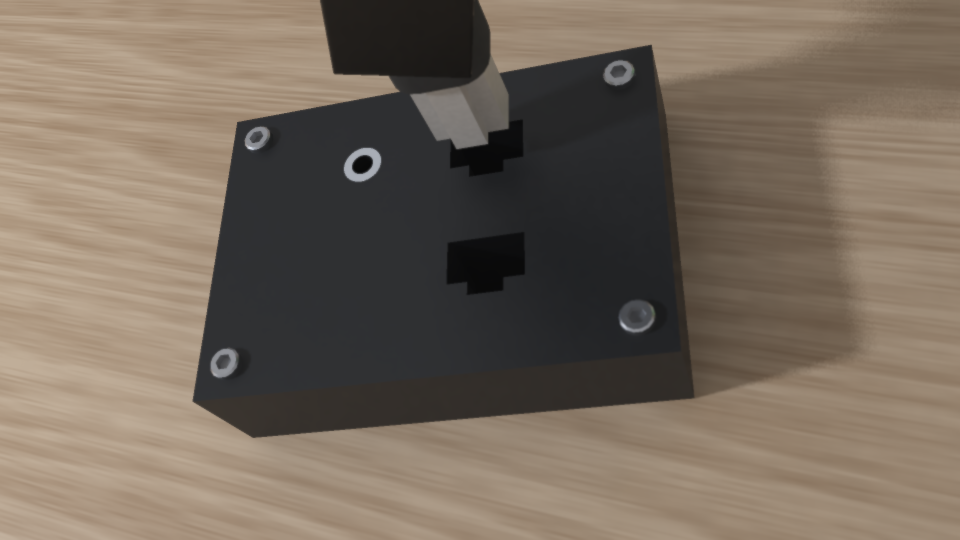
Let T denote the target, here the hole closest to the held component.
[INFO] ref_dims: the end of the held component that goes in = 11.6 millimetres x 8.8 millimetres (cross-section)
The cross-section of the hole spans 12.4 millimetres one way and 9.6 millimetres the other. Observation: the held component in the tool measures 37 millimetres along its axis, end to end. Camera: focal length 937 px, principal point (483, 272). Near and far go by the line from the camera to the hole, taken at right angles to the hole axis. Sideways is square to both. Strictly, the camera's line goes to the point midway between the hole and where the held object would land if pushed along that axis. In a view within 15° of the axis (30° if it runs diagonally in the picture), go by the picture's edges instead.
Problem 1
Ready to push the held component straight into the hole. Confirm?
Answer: Yes. It's lined up and straight, so guide it straight in.

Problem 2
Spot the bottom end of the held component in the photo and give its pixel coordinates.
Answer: (473, 118)

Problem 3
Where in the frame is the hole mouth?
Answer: (486, 143)

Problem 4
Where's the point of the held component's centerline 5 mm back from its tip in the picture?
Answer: (463, 99)

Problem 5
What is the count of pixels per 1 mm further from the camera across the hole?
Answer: 4.8

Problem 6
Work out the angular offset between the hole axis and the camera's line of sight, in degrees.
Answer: 38.7°

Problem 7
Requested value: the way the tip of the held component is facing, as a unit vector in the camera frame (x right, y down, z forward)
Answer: [0.29, 0.45, 0.85]

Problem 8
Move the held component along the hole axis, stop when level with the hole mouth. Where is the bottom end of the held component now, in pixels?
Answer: (485, 143)

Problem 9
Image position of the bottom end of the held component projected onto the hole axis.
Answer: (473, 118)
